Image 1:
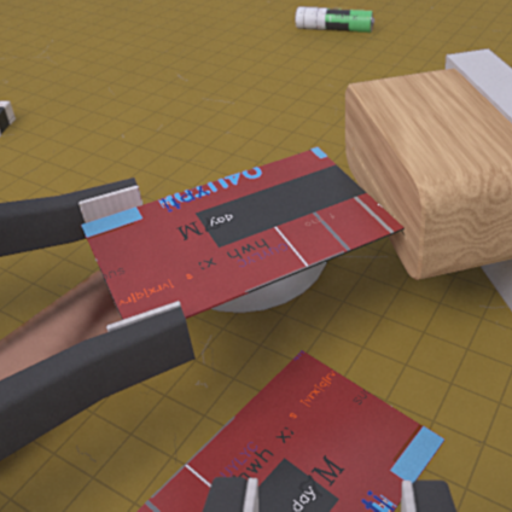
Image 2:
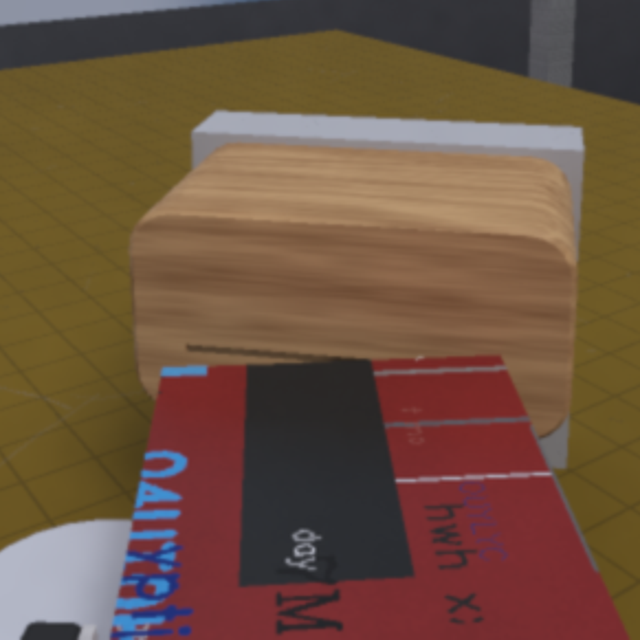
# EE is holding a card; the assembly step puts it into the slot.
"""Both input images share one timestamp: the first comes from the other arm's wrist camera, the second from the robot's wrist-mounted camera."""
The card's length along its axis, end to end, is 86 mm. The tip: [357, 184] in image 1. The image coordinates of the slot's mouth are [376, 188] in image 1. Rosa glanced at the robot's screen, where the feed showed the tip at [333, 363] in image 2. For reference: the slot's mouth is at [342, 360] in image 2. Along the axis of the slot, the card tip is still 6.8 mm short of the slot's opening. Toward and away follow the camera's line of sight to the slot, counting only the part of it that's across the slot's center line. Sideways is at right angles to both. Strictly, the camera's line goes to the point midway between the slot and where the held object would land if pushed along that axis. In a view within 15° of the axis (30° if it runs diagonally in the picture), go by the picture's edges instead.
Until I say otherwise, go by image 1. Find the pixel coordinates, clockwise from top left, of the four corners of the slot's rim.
[353, 147], [405, 234], [404, 237], [353, 150]
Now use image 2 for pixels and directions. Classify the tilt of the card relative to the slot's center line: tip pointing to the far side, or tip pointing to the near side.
far side
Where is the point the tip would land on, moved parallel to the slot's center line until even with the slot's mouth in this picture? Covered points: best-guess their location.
[341, 344]
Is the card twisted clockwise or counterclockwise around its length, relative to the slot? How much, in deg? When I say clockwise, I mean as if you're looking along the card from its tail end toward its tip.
0 degrees
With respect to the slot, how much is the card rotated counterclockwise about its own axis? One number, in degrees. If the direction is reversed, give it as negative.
0
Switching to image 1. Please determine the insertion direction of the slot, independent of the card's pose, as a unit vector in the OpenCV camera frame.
[0.96, -0.17, 0.21]
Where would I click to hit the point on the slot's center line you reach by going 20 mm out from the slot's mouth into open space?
[320, 199]
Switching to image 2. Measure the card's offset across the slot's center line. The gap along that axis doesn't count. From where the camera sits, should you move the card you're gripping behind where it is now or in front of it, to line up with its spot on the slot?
Behind
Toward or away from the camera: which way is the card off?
Toward the camera
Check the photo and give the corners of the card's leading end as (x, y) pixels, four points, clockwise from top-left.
[171, 366], [491, 354], [491, 359], [171, 371]
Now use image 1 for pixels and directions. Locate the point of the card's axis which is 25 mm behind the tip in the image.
[292, 208]
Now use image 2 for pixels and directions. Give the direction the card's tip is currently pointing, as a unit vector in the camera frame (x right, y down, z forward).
[-0.09, -0.24, 0.97]
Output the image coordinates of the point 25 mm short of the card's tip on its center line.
[344, 448]
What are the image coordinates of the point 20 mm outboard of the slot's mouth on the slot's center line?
[318, 422]
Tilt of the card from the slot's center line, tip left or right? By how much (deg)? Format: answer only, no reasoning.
13 degrees left
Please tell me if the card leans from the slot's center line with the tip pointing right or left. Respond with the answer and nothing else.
left
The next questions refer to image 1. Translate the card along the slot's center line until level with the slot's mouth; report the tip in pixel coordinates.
[376, 181]
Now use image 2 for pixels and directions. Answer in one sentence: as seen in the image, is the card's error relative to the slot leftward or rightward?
Its error is leftward.
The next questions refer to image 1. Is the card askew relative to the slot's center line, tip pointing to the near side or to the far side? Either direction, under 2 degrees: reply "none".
far side
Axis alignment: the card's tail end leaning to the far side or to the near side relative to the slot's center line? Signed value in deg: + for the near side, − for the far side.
12
